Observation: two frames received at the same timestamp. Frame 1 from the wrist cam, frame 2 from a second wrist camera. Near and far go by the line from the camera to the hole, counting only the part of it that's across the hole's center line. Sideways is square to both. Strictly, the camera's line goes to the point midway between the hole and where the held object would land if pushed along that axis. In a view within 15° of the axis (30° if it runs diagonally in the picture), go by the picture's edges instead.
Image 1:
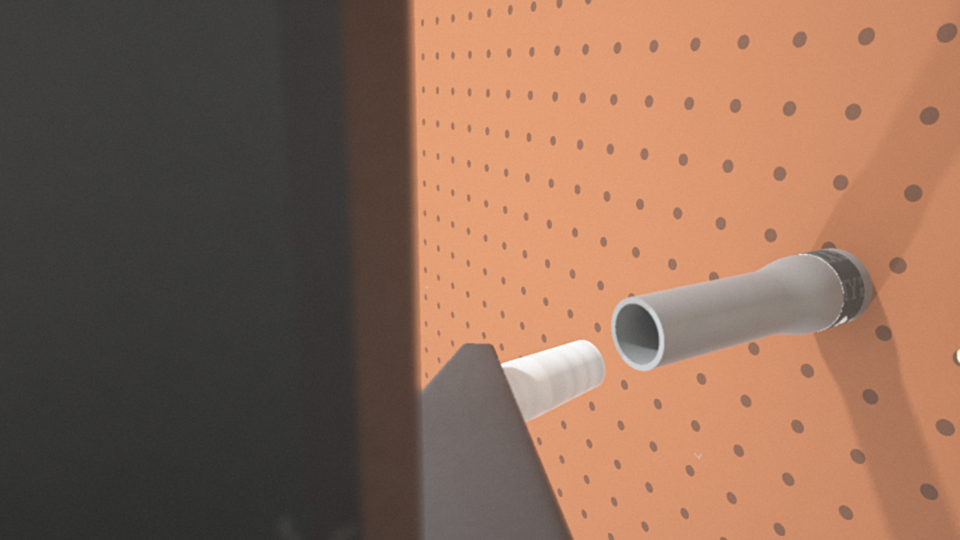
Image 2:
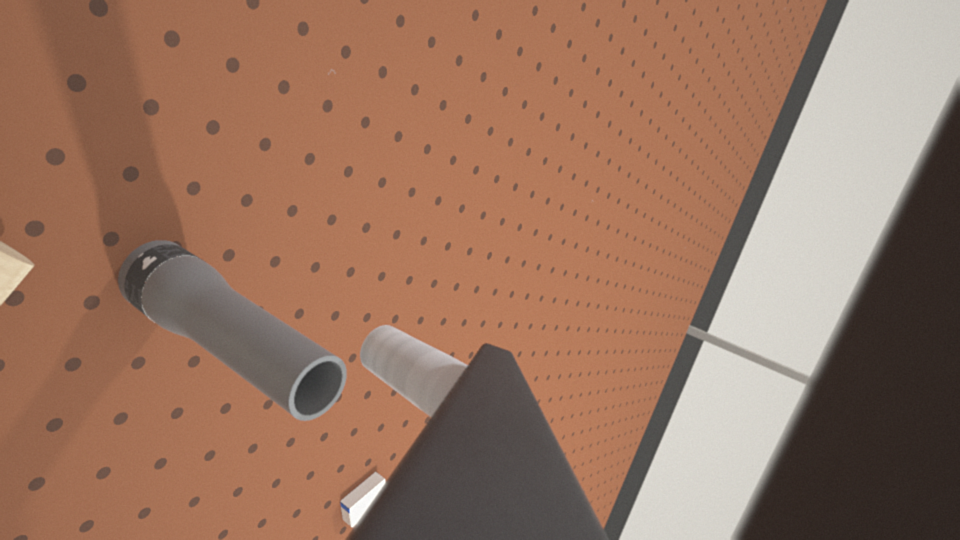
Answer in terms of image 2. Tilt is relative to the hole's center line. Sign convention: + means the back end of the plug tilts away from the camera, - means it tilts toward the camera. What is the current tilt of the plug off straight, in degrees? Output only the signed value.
-7

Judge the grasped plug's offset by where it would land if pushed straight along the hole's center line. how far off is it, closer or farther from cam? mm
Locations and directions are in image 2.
farther, 7 mm

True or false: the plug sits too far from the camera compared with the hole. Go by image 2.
True

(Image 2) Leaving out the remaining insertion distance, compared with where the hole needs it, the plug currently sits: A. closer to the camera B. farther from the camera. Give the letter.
B

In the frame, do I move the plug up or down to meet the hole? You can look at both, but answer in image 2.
down

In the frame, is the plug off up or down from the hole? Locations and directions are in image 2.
up

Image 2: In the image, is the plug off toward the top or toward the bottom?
Top
